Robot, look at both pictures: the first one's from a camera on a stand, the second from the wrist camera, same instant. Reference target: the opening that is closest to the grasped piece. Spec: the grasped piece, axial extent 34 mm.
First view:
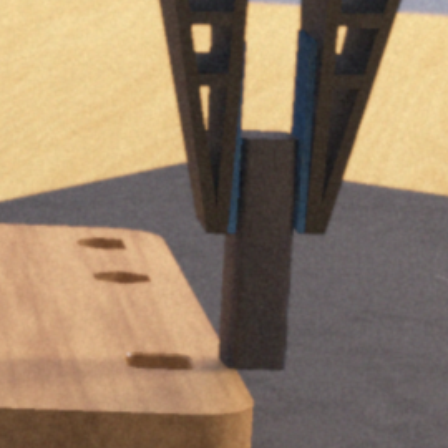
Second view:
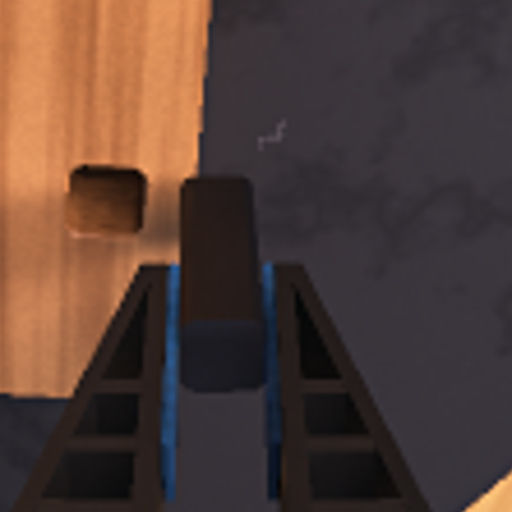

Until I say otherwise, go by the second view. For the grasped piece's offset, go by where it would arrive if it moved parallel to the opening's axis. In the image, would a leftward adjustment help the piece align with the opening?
Yes
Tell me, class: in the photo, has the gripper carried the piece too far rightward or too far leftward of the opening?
It has carried it too far rightward.
